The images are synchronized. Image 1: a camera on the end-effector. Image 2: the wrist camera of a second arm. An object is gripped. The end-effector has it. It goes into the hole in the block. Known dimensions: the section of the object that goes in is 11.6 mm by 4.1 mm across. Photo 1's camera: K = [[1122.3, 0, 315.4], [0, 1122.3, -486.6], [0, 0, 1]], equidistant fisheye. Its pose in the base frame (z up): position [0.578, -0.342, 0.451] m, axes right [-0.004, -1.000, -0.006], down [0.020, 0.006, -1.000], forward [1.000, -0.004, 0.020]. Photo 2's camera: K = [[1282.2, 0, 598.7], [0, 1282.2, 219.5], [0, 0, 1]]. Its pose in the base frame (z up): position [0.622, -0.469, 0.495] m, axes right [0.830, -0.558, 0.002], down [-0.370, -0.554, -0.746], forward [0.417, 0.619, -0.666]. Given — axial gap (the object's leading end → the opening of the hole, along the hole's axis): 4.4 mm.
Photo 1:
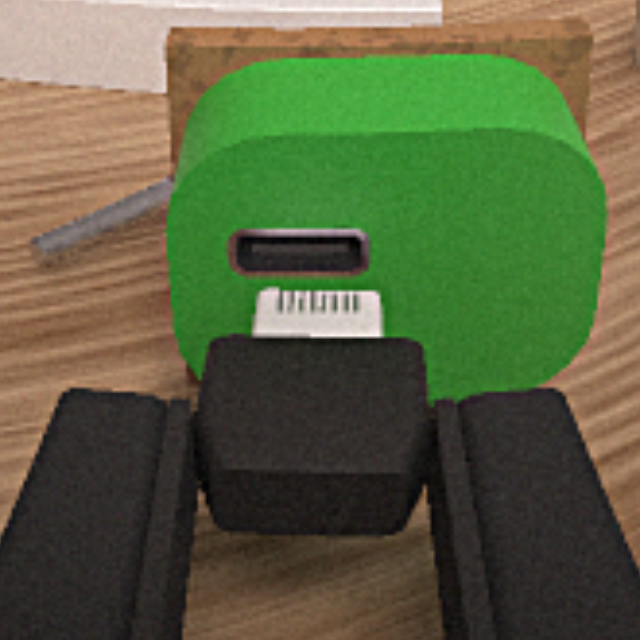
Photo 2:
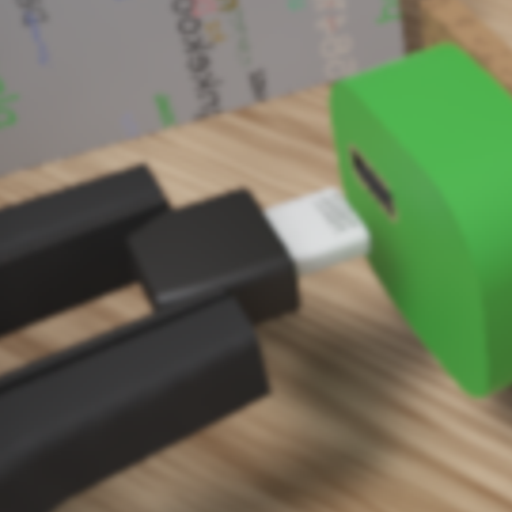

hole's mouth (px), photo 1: (299, 253)
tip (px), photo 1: (318, 305)
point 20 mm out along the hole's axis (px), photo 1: (297, 386)
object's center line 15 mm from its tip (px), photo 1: (314, 402)
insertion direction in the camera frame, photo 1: [0.00, 0.02, 1.00]
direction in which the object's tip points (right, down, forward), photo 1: [0.03, 0.07, 1.00]
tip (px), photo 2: (352, 220)
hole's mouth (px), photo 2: (372, 182)
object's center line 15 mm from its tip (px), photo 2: (246, 255)
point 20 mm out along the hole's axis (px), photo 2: (234, 236)
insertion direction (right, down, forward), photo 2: [0.83, -0.37, 0.42]
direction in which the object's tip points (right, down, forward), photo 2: [0.85, -0.31, 0.43]
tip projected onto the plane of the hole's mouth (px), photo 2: (381, 208)
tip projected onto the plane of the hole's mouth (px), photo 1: (318, 279)

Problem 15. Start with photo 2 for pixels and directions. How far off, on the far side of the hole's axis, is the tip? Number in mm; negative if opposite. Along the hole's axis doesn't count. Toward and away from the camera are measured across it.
+0.9

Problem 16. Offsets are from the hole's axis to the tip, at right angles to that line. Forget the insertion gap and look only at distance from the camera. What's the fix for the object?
Move it toward the camera.

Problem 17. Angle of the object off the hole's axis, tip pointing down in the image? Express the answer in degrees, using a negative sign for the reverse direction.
+3.5
